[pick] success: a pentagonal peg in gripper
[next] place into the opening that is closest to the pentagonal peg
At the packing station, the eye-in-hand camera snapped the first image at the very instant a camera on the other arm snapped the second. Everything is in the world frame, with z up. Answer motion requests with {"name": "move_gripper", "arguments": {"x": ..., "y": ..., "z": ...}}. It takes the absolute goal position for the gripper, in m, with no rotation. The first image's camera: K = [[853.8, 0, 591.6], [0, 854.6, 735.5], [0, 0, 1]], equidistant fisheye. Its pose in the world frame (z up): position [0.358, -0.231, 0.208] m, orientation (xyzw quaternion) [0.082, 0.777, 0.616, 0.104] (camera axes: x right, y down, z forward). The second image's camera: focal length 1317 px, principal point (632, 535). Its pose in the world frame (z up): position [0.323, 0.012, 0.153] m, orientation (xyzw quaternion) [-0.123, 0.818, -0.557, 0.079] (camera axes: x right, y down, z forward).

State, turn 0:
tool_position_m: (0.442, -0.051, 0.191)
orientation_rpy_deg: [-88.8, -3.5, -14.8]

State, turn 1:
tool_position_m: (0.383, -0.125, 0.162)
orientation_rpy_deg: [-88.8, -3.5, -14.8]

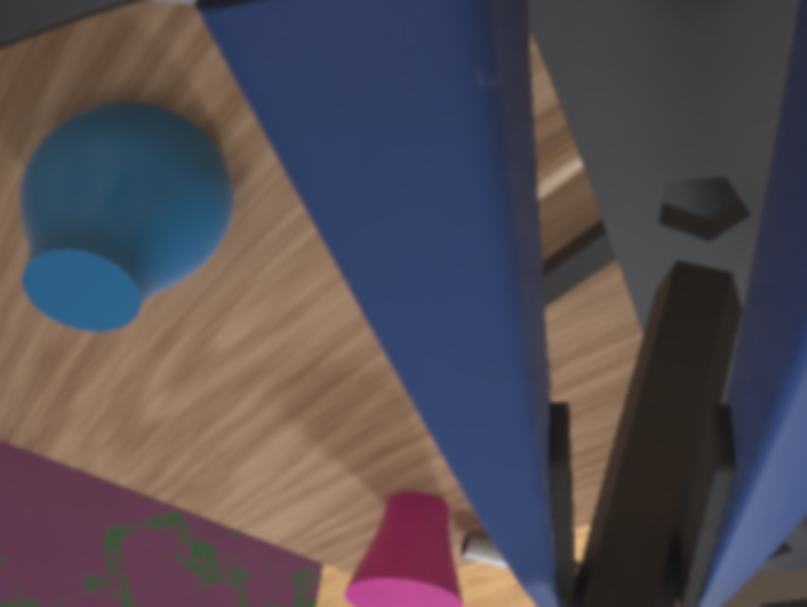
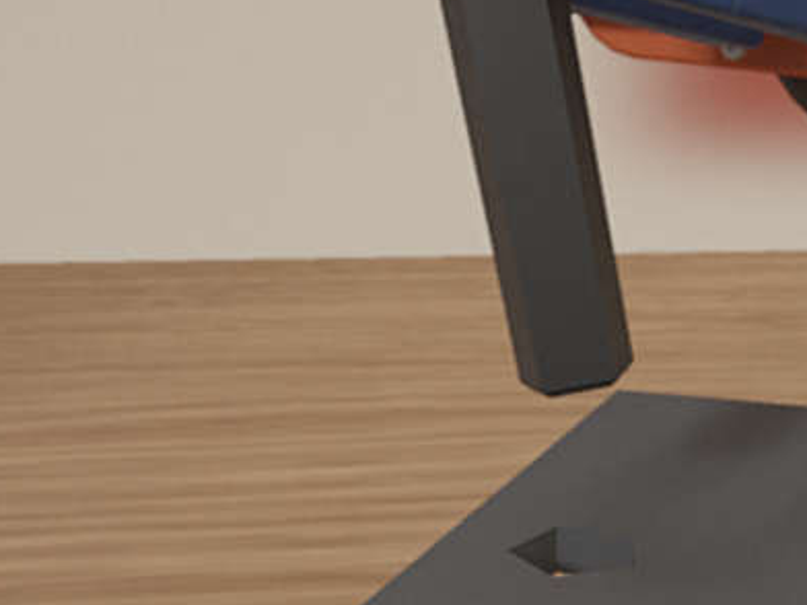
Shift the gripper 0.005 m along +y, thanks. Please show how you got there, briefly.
Now at (0.383, -0.125, 0.162)
Move by (0.000, 0.005, 0.000)
x: 0.383 + 0.000 = 0.383
y: -0.125 + 0.005 = -0.120
z: 0.162 + 0.000 = 0.162
=> {"name": "move_gripper", "arguments": {"x": 0.383, "y": -0.120, "z": 0.162}}
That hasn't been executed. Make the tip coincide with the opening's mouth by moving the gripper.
{"name": "move_gripper", "arguments": {"x": 0.383, "y": -0.123, "z": 0.141}}
